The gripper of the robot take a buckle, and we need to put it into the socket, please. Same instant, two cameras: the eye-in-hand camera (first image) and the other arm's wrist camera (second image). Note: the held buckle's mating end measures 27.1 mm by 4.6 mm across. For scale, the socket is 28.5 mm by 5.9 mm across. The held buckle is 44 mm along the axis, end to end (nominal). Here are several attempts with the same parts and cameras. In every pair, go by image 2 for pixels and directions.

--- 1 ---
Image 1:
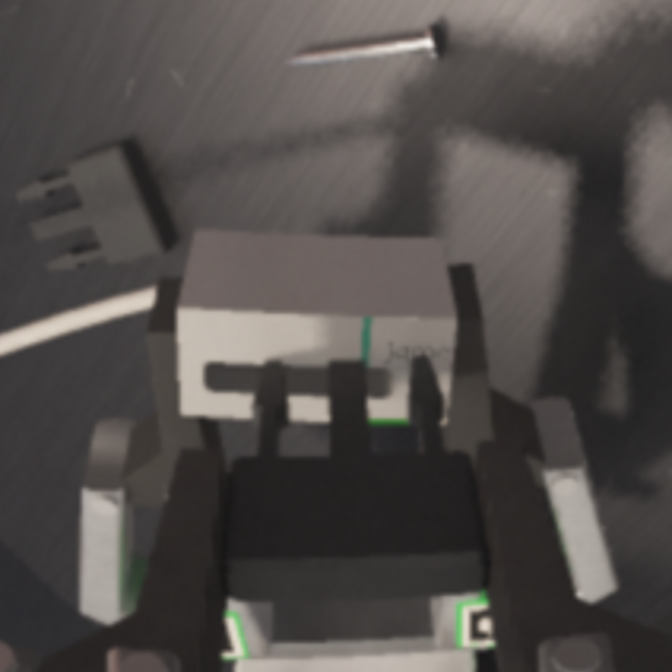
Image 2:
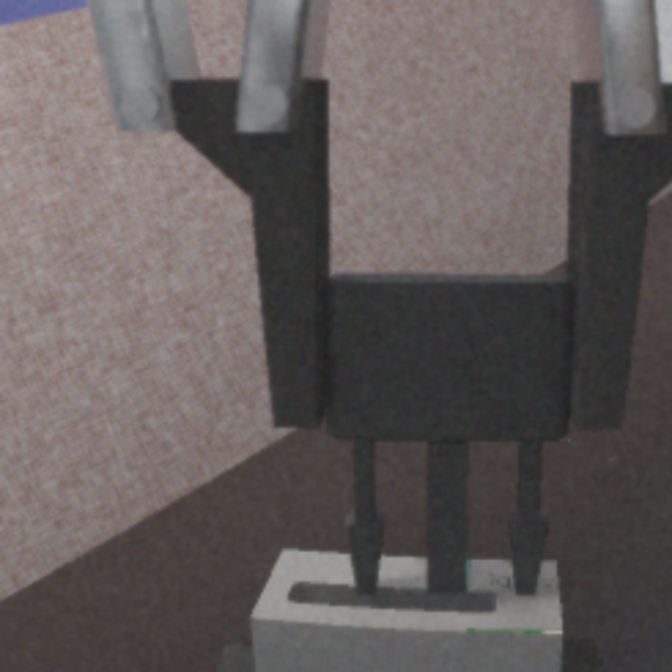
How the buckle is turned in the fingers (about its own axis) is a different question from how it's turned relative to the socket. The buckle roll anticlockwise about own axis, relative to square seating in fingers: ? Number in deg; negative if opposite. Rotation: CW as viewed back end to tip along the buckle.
0

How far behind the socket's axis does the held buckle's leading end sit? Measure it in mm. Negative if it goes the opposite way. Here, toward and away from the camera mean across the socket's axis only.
2
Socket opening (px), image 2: (391, 598)
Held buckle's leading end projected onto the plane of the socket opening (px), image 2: (445, 590)

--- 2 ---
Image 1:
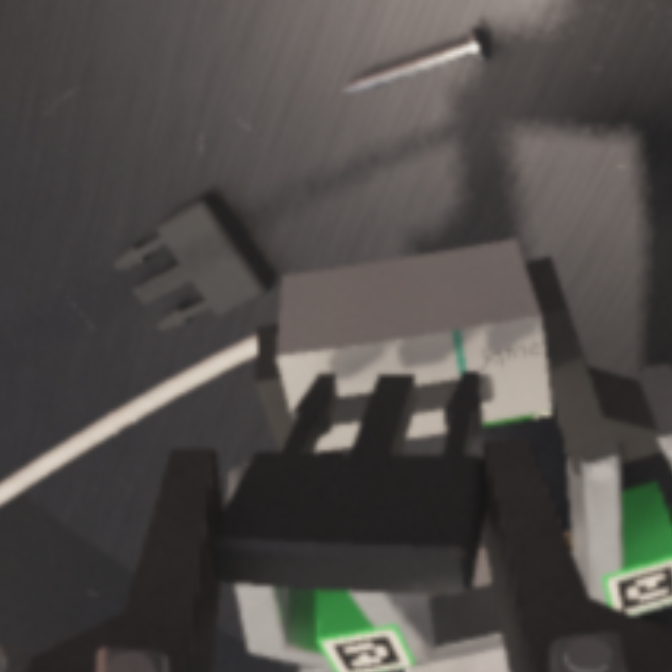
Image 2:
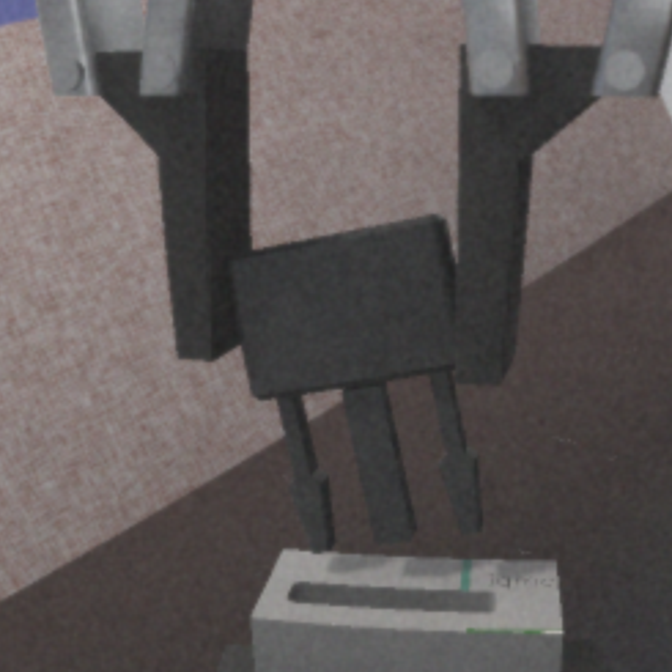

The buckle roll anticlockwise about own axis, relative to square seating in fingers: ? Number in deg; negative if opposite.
6

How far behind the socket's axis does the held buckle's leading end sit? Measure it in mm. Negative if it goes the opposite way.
8
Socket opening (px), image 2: (391, 598)
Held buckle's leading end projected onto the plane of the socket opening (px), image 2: (397, 571)

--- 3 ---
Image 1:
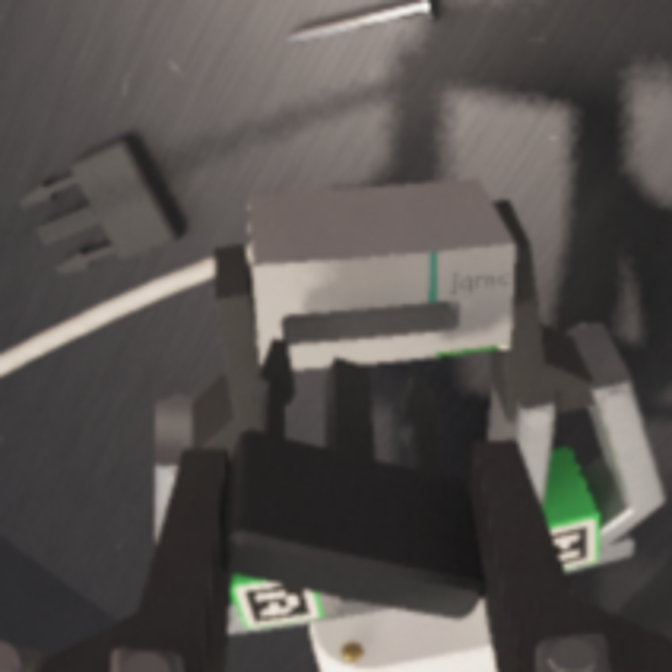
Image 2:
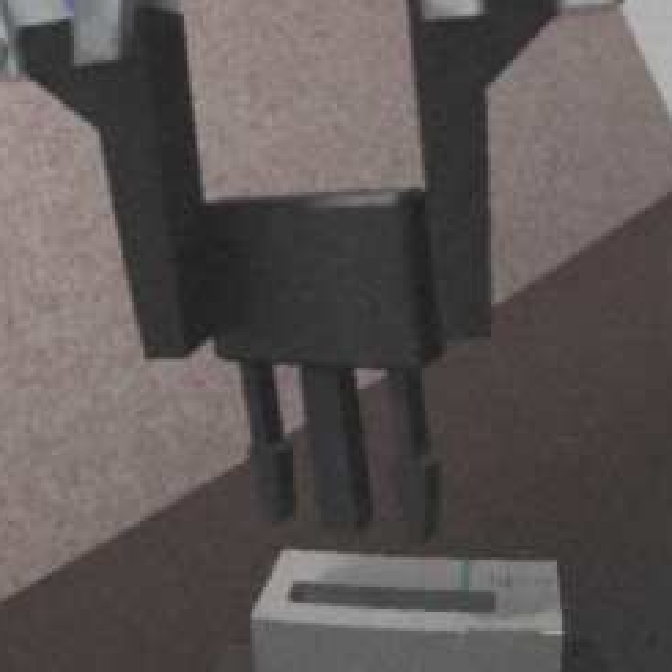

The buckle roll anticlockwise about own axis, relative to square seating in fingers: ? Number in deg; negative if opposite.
-20
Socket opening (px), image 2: (391, 598)
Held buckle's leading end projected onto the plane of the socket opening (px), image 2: (351, 598)

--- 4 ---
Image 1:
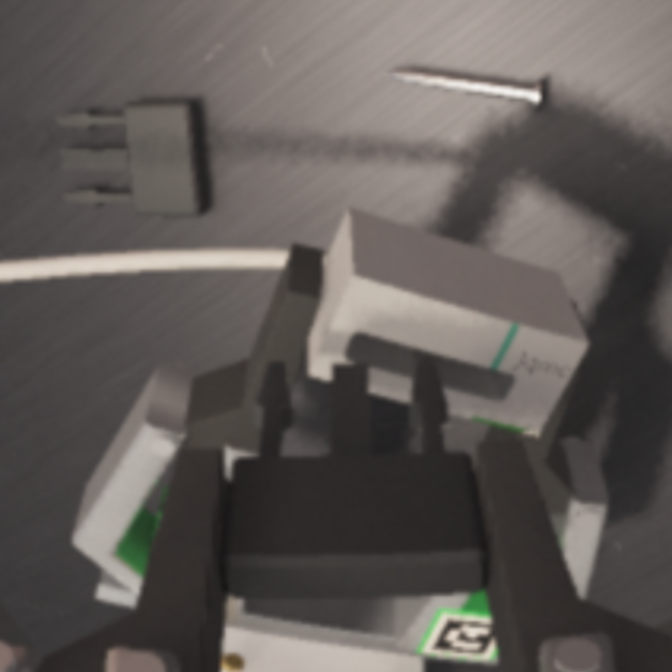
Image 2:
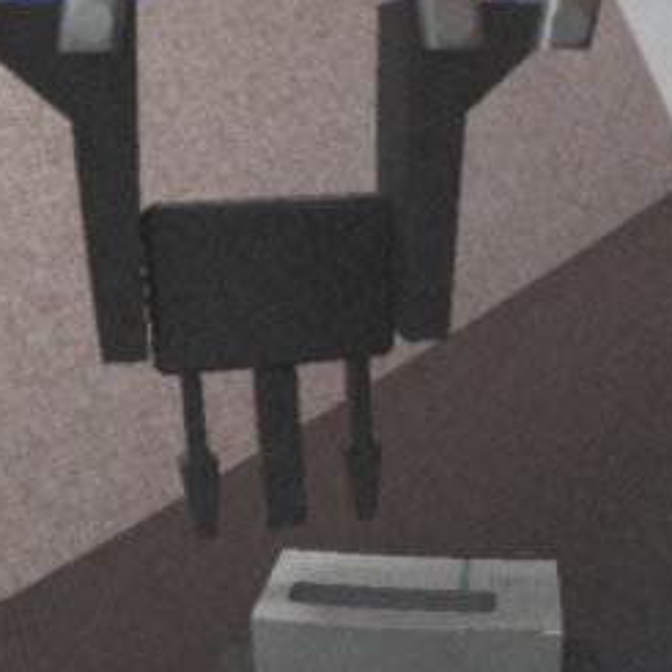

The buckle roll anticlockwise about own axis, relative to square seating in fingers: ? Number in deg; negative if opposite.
0

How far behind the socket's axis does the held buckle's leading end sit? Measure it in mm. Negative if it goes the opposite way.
4
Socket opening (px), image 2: (391, 598)
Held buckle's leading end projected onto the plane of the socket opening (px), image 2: (289, 586)

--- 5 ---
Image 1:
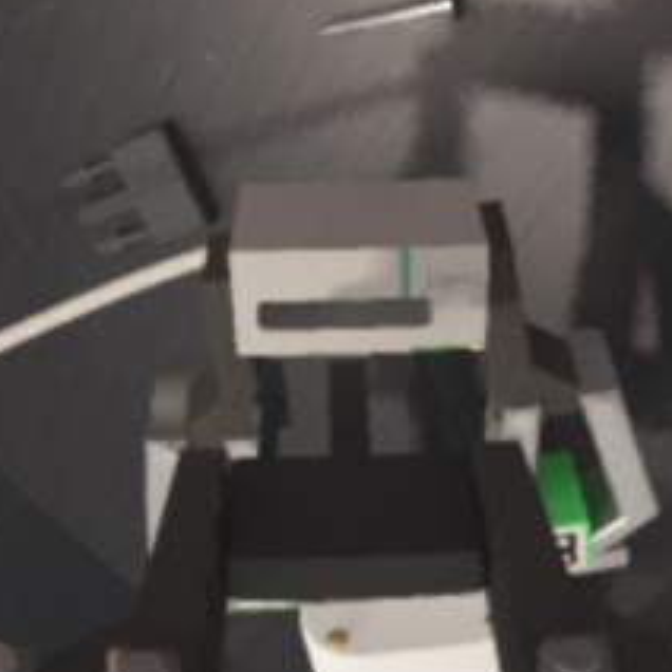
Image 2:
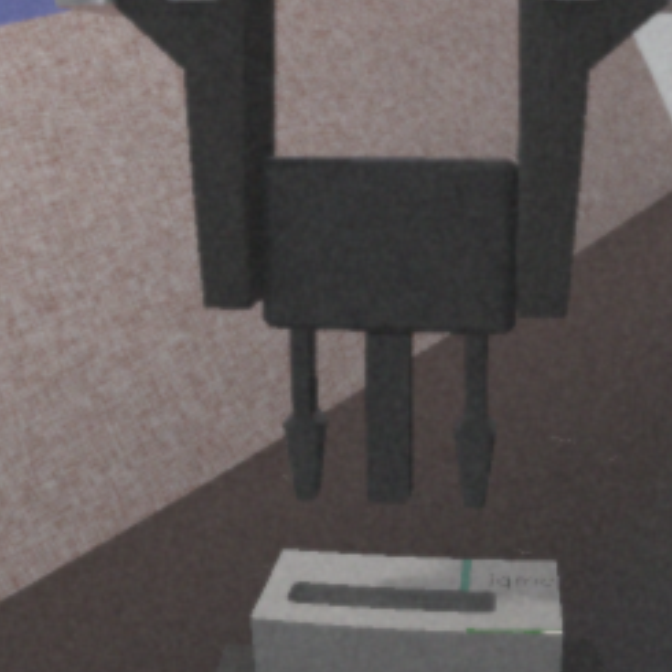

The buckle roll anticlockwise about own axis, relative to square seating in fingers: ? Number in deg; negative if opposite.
0

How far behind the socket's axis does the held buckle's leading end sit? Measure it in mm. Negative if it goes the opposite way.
0
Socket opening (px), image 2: (391, 598)
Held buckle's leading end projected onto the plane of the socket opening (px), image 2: (391, 598)
